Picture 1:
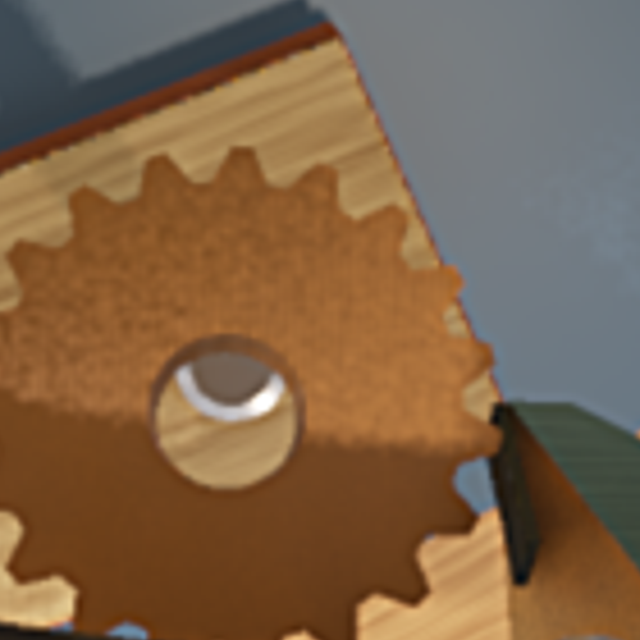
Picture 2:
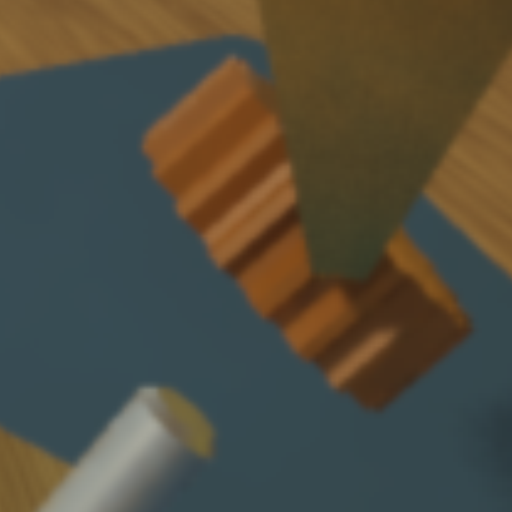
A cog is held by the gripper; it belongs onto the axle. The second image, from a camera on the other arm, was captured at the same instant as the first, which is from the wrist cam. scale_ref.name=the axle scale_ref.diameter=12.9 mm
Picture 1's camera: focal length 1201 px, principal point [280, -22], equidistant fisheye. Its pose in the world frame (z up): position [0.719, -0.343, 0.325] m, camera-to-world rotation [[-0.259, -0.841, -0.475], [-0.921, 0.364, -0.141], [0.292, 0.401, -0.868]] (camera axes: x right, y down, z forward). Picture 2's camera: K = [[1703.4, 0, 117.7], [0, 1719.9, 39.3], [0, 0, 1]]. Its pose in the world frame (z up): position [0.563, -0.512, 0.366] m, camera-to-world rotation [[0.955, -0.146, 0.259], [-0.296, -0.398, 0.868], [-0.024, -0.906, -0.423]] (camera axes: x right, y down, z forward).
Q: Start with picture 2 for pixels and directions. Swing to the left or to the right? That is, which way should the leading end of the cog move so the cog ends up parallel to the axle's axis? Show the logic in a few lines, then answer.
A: Leading end at [261, 270]
10 mm back along its center line: [320, 219]
If it were straight, that would be at [311, 211]
The difference has a component of 11.2 px to the right
At about 7.93 px/mm, that's 11.2 / 7.93 = 1.4 mm
Its tail end leans asin(1.4 / 10) = 8° that way, so its leading end points to the left
Answer: Right
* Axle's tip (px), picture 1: [231, 365]
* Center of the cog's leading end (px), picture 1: [226, 420]
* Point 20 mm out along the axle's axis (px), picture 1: [231, 374]
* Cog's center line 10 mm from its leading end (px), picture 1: [226, 414]
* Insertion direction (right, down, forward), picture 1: [-0.04, 0.27, 0.96]
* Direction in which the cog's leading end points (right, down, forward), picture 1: [-0.05, 0.41, 0.91]
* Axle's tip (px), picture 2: [186, 412]
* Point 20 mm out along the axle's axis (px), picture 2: [284, 297]
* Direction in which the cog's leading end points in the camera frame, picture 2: [-0.73, 0.67, 0.13]
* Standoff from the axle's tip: 20.8 mm
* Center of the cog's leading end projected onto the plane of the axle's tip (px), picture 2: [159, 390]
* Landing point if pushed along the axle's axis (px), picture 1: [228, 403]
